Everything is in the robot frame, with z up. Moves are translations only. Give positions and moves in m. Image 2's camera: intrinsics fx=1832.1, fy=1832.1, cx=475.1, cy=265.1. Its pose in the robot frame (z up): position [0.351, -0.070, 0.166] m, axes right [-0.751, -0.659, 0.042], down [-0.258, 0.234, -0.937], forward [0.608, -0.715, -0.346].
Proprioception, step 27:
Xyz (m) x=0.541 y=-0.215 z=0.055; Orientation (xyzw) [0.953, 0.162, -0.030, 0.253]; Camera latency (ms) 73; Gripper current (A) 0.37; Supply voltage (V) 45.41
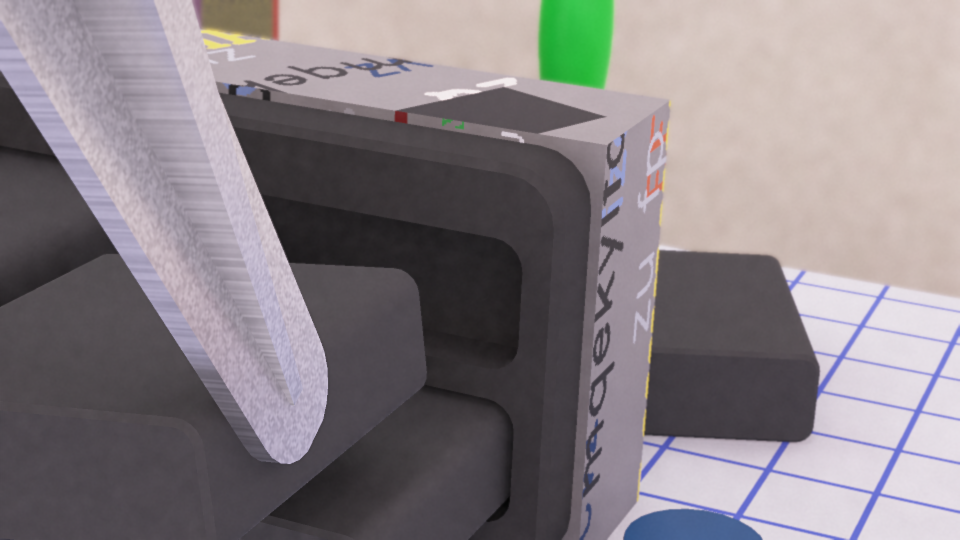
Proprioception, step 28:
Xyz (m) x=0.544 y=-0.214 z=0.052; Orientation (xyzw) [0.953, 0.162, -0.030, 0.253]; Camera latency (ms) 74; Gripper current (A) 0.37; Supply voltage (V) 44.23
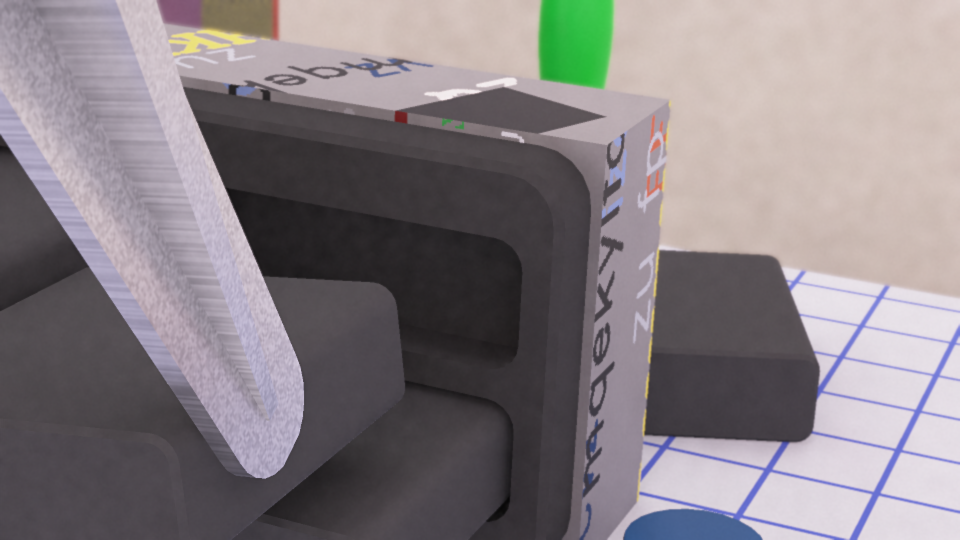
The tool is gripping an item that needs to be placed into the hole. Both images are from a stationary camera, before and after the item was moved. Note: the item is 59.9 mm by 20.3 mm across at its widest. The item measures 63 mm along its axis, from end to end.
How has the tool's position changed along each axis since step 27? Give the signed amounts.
x=0.003 y=0.001 z=-0.003
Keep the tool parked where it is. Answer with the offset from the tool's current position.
x=0.000 y=0.000 z=0.000
